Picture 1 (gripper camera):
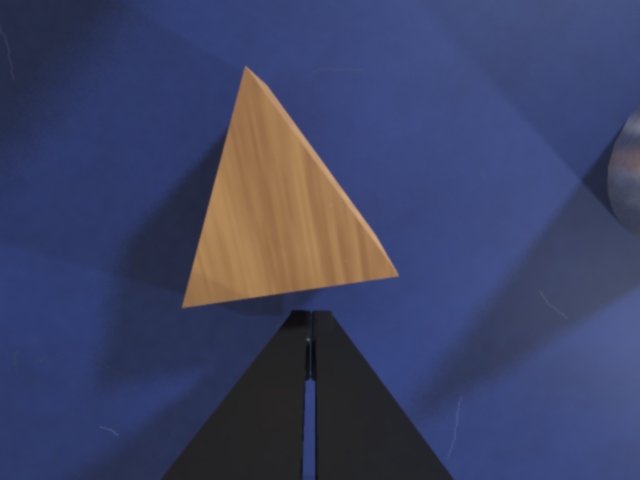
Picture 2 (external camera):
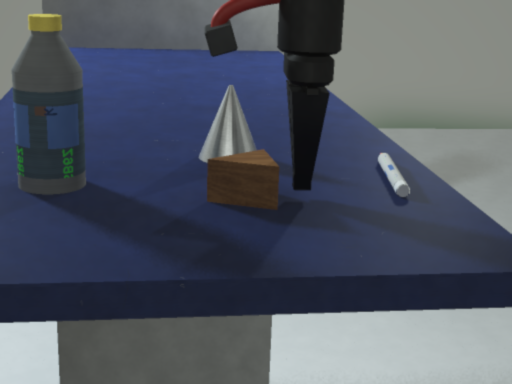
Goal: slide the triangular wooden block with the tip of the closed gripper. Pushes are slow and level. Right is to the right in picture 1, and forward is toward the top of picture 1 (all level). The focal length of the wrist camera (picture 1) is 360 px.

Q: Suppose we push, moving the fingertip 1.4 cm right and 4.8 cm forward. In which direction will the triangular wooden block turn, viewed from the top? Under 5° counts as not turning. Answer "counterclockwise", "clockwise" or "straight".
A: counterclockwise
